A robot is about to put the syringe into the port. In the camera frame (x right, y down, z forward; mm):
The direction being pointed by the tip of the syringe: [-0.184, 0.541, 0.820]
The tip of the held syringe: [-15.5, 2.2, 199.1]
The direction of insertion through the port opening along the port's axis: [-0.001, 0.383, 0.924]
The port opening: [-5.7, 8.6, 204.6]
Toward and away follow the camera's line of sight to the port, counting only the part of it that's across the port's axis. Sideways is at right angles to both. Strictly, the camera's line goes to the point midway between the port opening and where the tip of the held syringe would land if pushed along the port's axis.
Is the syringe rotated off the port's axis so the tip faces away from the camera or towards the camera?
Towards
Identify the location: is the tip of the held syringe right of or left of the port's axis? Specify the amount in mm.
9.1 mm left
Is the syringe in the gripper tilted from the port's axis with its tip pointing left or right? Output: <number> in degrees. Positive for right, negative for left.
-12.0
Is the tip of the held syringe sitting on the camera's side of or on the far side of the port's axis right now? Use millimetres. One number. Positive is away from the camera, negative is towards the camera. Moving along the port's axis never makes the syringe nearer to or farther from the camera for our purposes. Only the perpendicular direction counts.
5.2
